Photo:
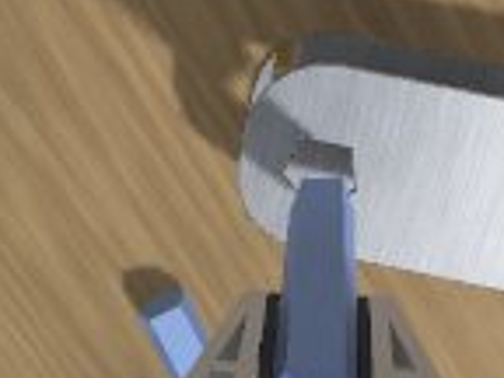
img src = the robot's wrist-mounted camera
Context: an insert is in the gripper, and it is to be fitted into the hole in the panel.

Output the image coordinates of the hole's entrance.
(320, 172)
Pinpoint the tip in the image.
(322, 203)
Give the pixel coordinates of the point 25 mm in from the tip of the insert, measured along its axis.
(319, 260)
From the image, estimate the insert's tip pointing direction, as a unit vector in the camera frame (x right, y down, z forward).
[0.11, -0.43, 0.89]
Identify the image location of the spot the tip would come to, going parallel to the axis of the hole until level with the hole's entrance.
(323, 185)
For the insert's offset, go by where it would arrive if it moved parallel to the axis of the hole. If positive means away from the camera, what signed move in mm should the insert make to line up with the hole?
-2.8 mm
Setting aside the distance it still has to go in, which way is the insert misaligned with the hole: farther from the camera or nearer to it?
Farther
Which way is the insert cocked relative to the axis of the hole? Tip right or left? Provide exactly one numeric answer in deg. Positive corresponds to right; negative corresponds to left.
0
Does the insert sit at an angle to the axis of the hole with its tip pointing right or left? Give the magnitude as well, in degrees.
0°
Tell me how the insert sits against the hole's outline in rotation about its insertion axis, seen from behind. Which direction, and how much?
Counterclockwise, 11 degrees
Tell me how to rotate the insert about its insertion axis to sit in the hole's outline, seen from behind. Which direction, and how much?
Clockwise, 11 degrees
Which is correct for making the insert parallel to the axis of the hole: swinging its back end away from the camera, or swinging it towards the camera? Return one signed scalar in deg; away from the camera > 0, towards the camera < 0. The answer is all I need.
0
